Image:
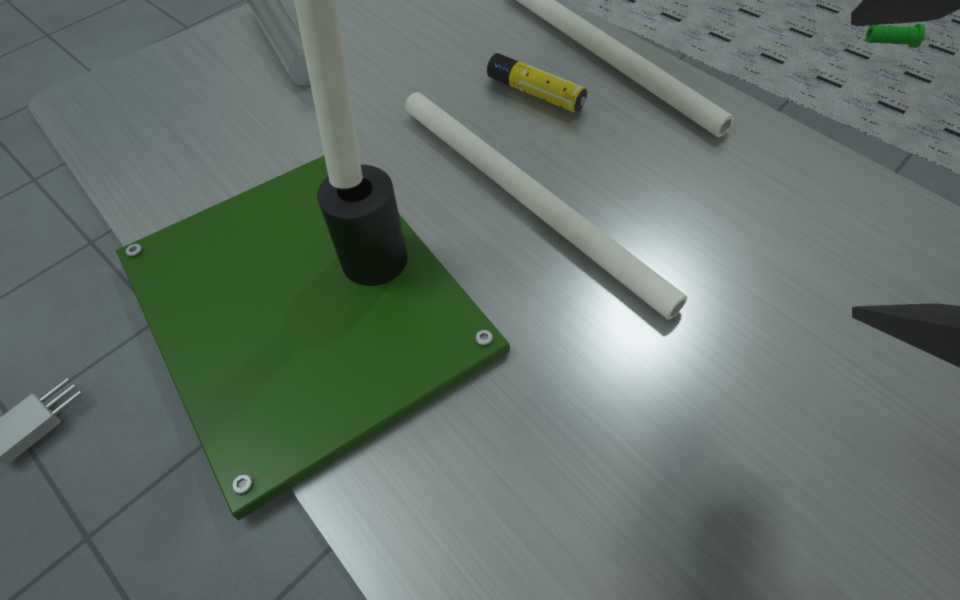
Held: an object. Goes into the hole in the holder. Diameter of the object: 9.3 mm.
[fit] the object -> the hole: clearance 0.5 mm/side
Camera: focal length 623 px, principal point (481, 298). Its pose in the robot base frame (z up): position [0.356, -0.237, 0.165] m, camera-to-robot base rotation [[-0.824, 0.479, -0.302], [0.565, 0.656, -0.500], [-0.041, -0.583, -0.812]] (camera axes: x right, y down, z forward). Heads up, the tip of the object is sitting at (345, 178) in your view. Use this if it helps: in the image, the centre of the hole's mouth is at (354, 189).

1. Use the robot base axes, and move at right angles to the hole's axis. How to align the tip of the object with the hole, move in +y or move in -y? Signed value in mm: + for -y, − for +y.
-1.2

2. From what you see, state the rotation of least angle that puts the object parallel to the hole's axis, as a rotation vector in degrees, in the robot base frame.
[-5, 7, 0]

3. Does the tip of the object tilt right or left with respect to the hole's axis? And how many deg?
5.5 deg left

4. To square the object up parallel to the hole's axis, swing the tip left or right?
Right

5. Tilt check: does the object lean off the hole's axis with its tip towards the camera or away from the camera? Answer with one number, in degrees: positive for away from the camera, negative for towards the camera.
-6.6

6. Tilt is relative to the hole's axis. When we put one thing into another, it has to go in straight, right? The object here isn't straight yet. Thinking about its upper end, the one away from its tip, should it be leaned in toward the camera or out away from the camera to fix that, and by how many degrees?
In toward the camera, 6.6 degrees.

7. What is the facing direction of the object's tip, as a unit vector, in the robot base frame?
[0.12, 0.08, -0.99]

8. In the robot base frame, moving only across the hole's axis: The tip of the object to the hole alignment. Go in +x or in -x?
-x

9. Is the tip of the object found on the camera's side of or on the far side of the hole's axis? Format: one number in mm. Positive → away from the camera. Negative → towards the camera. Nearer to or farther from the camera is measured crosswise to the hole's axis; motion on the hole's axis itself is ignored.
+0.8
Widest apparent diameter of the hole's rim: 36 px
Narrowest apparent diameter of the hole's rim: 25 px
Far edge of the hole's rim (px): (351, 177)
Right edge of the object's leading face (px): (362, 176)
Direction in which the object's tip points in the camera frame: [-0.01, 0.69, 0.72]
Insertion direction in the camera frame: [0.04, 0.58, 0.81]
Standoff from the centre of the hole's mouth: 4.0 mm
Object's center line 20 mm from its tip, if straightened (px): (329, 121)
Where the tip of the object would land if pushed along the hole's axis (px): (348, 188)
